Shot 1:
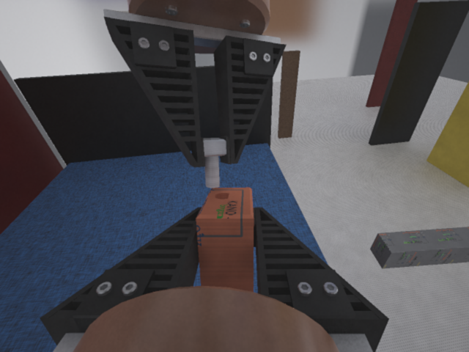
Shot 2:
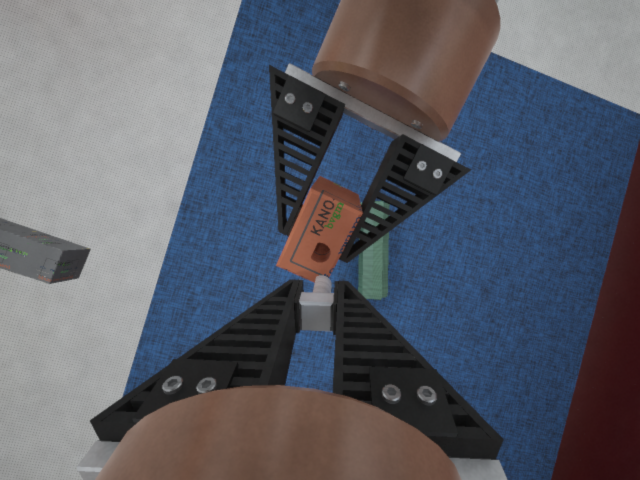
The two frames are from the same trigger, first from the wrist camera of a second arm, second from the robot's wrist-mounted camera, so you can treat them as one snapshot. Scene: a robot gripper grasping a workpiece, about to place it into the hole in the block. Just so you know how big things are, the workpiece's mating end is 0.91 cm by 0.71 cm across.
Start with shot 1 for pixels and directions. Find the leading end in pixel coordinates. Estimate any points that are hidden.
(213, 185)
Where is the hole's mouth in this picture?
(223, 195)
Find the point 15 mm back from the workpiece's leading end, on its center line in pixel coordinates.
(212, 160)
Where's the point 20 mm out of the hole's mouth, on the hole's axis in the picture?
(222, 158)
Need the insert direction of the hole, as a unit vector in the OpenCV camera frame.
[0.01, 0.96, 0.26]
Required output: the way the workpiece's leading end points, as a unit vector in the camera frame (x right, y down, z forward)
[0.01, 0.96, 0.26]
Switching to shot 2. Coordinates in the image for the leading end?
(321, 284)
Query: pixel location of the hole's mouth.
(319, 252)
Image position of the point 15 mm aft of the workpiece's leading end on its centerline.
(318, 301)
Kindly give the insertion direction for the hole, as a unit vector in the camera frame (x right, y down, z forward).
[0.04, -0.33, 0.94]
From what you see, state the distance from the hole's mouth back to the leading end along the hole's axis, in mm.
1 mm
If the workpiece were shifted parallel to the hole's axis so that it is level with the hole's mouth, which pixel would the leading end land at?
(322, 282)
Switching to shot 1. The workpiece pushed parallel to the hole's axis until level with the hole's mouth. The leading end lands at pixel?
(213, 188)
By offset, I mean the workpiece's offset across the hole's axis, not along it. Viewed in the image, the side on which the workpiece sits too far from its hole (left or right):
Left
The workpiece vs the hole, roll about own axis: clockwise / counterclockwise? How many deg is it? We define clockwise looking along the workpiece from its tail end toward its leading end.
counterclockwise, 25°
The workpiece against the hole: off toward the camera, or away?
away
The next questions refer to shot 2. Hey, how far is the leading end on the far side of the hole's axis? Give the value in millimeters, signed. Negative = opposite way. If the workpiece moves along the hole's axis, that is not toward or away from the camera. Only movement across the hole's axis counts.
14
